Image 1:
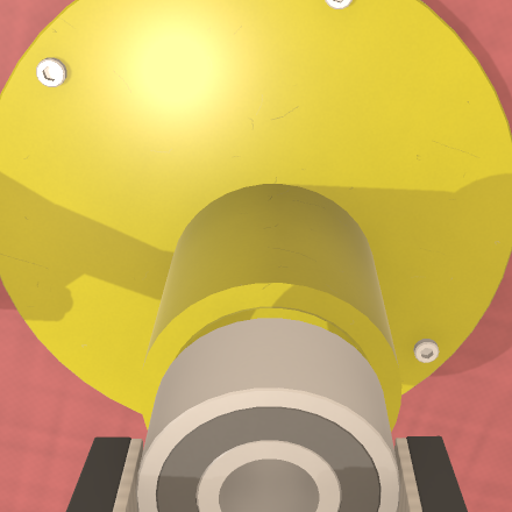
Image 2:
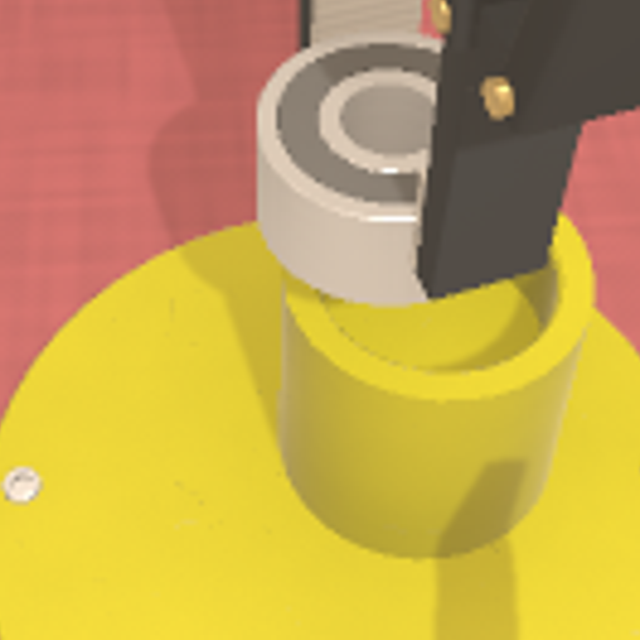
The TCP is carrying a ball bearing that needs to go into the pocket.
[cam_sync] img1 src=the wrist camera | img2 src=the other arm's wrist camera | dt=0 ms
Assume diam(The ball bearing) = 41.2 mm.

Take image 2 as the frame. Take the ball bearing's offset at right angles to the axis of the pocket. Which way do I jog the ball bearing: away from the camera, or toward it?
away
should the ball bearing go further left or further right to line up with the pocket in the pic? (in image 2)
further right
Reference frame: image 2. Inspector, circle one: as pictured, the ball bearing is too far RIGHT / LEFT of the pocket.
Left
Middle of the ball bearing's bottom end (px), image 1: [270, 417]
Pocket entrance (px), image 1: [271, 398]
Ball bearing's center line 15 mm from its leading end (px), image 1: [269, 477]
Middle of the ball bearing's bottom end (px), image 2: [383, 204]
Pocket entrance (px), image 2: [438, 269]
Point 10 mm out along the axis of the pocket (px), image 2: [443, 232]
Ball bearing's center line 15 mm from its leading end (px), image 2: [389, 140]
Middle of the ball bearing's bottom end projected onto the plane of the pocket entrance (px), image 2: [376, 287]
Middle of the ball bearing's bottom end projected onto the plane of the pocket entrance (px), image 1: [271, 350]
